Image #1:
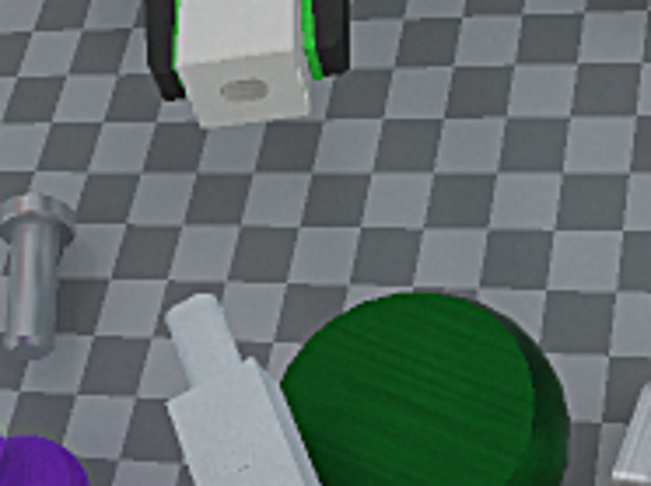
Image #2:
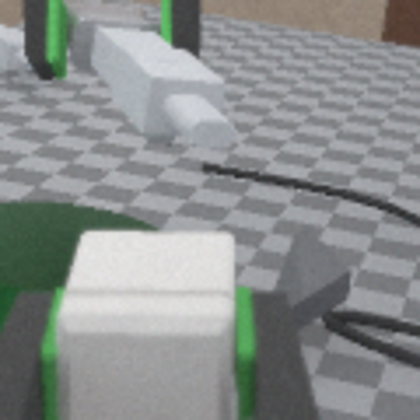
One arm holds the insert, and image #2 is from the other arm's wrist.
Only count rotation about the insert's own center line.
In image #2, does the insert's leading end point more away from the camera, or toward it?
toward
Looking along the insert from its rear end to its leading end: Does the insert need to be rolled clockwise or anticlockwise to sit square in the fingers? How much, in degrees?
18° clockwise
